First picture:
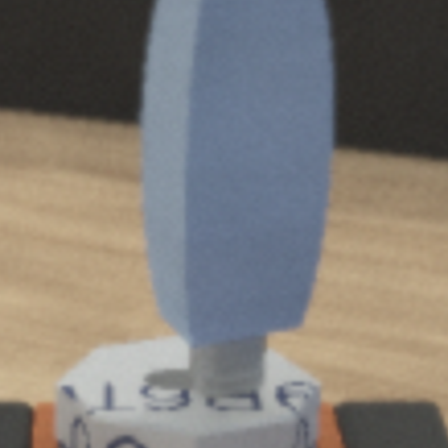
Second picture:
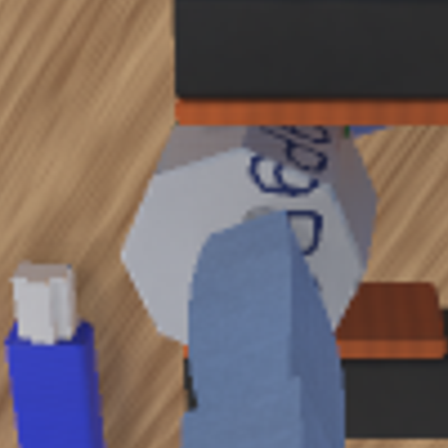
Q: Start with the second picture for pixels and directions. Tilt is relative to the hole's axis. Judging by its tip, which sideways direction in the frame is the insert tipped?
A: Left
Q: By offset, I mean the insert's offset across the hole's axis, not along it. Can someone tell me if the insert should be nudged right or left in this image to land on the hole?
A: It should be nudged left.
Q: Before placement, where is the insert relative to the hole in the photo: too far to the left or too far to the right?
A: It's too far to the right.
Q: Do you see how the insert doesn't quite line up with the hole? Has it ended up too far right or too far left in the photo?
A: It's ended up too far right.
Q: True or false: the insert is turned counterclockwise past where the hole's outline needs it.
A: True
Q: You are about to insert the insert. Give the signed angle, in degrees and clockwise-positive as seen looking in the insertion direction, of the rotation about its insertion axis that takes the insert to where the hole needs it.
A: +21°
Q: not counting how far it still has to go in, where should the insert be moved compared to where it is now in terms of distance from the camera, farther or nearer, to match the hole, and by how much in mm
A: farther, 4 mm
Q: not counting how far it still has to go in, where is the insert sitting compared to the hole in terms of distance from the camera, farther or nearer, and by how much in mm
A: nearer, 4 mm
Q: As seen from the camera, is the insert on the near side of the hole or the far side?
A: near
